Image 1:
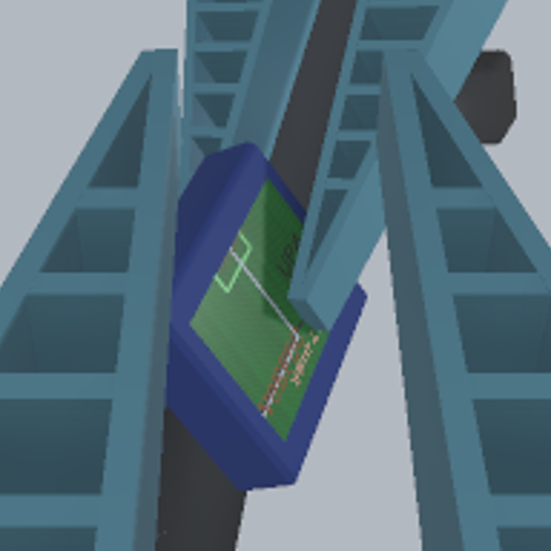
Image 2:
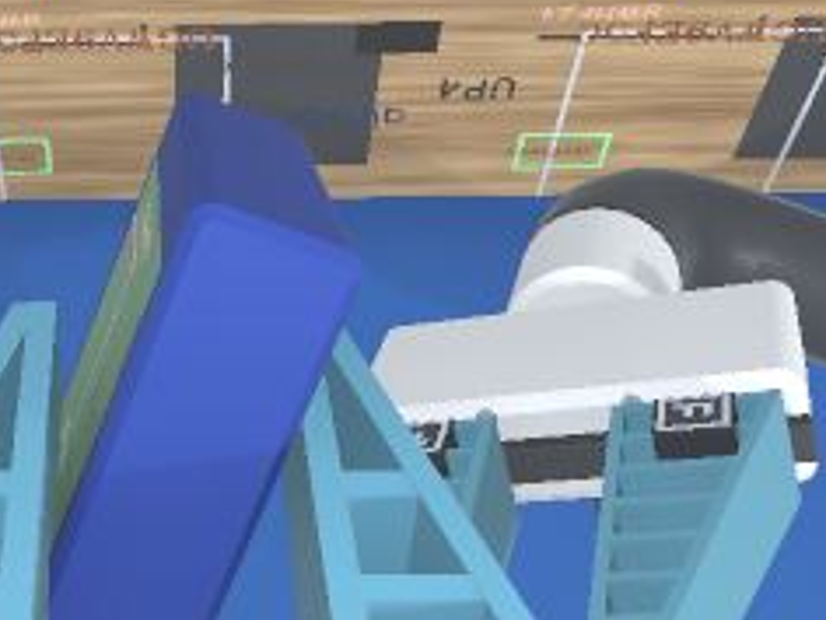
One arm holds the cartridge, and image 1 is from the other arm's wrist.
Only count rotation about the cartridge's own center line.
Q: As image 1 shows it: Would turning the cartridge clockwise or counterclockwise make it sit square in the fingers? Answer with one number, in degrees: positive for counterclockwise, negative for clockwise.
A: -20.3

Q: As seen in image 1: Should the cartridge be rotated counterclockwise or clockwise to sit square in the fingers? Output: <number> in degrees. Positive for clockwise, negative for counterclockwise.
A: +20.3

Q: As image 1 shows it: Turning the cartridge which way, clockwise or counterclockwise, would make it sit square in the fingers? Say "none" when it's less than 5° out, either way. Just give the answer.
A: Clockwise

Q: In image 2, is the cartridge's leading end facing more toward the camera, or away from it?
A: Away

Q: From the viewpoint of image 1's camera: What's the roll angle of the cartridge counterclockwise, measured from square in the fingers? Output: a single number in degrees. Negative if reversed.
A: +20.3

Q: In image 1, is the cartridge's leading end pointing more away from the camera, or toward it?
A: Toward
